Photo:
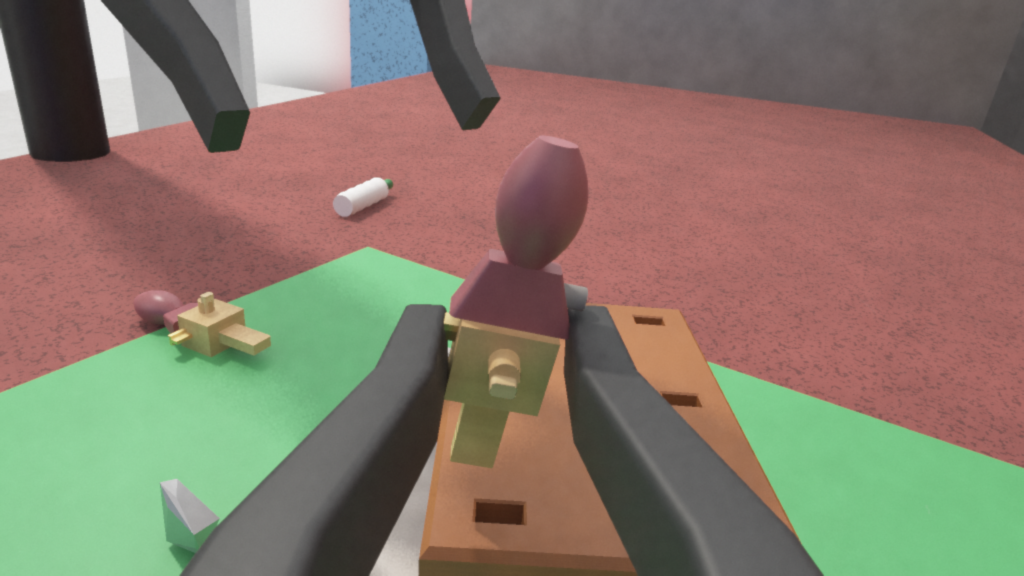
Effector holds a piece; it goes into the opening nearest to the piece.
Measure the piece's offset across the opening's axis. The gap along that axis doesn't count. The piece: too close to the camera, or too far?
Too far
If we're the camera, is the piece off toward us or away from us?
away from us
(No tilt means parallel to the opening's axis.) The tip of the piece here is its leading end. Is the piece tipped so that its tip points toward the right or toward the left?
Its tip points toward the left.
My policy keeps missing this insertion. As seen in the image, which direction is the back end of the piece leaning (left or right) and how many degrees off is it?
Right, 9 degrees
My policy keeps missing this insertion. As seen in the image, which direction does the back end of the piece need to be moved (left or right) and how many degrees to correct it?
Left, 9 degrees
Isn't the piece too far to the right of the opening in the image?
No
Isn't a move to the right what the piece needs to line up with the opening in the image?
Yes
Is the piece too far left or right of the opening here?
left
